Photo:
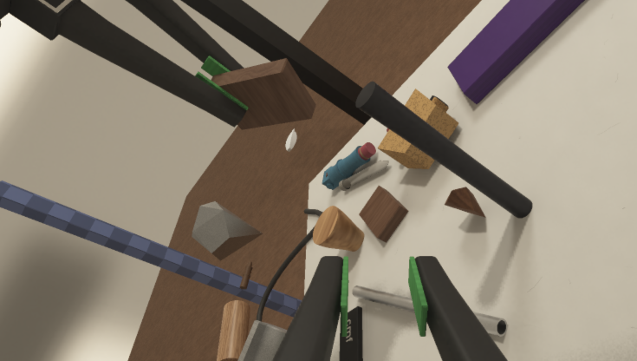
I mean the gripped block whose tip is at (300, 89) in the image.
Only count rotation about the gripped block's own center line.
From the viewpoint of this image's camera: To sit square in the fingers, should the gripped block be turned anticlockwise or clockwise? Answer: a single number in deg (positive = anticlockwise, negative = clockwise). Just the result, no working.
-5
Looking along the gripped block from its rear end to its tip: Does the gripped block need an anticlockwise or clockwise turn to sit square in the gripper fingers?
Anticlockwise
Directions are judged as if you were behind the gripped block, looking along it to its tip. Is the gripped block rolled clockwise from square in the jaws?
Yes
